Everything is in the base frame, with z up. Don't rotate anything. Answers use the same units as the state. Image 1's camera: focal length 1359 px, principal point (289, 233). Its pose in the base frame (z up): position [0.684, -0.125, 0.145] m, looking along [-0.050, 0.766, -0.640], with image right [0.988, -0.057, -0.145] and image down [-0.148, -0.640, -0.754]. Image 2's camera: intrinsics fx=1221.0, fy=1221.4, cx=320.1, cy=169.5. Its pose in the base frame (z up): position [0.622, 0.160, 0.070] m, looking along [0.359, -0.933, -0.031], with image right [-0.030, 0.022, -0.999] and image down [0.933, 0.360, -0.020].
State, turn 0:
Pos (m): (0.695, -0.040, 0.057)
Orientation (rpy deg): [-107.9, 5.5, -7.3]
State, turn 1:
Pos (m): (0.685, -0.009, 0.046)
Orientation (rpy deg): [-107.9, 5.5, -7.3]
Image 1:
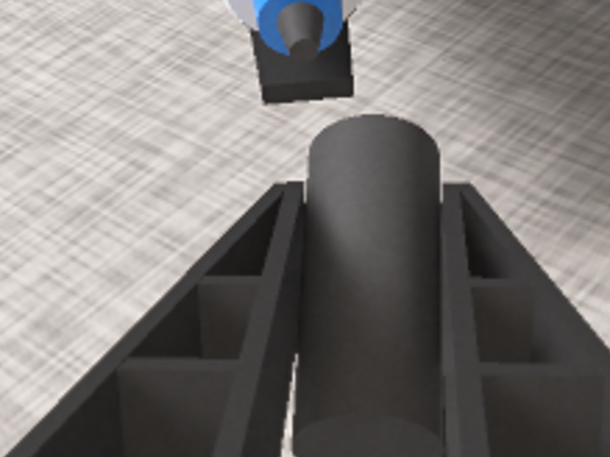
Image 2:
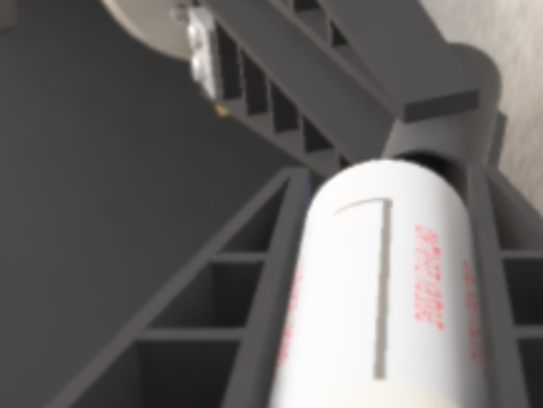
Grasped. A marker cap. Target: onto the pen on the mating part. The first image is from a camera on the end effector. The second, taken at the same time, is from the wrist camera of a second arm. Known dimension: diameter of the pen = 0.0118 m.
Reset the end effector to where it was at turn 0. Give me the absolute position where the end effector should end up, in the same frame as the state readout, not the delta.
(0.695, -0.040, 0.057)
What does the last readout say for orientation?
[-107.9, 5.5, -7.3]
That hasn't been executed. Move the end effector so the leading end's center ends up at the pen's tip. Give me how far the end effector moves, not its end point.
(-0.006, 0.014, 0.006)
